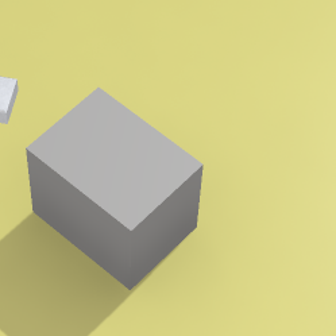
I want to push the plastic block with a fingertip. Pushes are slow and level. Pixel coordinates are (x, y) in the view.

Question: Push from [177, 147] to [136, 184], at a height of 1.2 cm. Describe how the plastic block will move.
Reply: It slides along with almost no turn.
